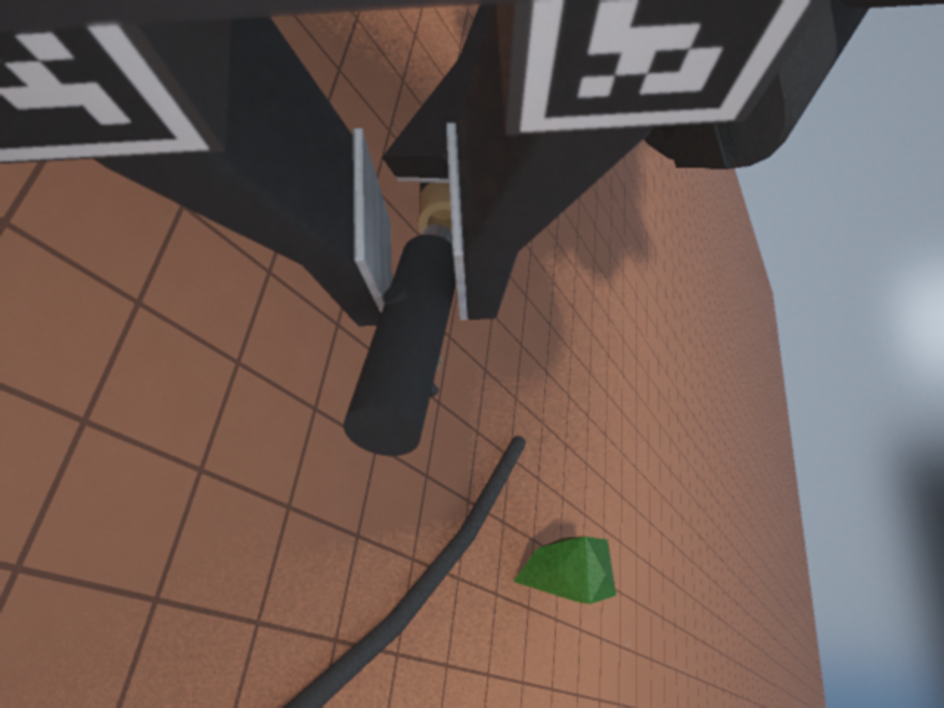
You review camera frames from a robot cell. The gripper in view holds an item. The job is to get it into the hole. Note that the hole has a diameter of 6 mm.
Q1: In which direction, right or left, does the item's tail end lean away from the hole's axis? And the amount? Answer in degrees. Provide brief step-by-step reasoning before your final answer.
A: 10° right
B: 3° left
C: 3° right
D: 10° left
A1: Tip at [438, 236]
30 mm back along its center line: [400, 367]
If it were straight, that would be at [438, 367]
The difference has a component of 38.8 px left
At about 7.56 px/mm, that's 38.8 / 7.56 = 5.1 mm
Its tail end leans asin(5.1 / 30) = 10° that way, so its tip points right
So: D
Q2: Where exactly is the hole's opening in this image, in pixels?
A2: [444, 224]
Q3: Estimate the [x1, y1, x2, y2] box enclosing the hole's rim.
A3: [427, 209, 461, 239]
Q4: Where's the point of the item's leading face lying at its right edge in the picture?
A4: [453, 238]
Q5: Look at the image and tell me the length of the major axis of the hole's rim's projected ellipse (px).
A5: 35 px
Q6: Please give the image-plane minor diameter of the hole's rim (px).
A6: 29 px
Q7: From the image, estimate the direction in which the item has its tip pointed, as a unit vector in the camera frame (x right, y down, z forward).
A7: [0.13, -0.71, 0.69]
